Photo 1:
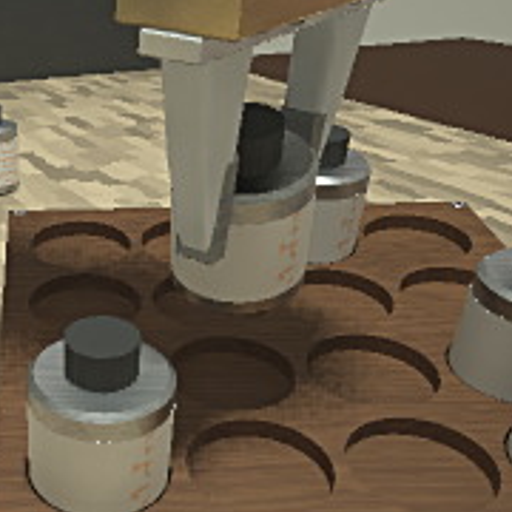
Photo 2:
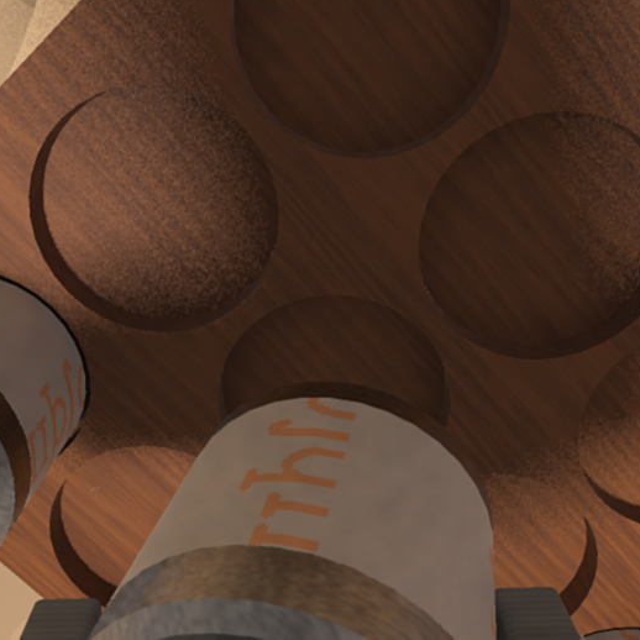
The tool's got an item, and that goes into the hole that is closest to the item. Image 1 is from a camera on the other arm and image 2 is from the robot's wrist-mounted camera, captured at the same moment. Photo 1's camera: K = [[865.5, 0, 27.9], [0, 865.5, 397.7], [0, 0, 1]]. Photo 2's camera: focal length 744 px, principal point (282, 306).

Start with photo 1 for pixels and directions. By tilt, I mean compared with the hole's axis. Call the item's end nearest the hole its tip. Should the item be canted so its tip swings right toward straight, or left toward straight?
Left
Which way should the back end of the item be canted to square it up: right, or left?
It should be canted right.
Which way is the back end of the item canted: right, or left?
It's canted left.
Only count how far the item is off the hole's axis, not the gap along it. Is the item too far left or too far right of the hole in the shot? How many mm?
Left, 2.6 mm
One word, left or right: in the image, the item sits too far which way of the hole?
left
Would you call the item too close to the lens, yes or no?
No
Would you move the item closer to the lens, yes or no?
Yes
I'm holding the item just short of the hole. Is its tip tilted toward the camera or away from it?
Away from the camera.
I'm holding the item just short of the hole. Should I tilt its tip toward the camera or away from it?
Toward the camera.
